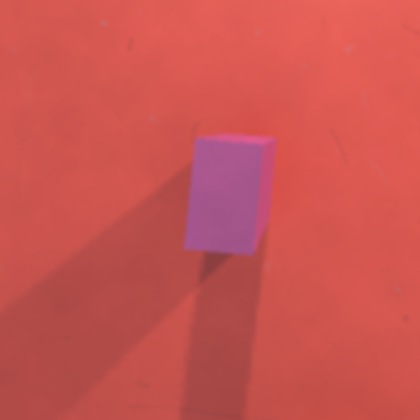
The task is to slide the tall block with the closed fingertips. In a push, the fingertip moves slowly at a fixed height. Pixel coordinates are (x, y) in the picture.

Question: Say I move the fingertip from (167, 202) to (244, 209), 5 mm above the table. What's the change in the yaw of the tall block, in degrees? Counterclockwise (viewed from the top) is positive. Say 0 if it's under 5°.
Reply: 48
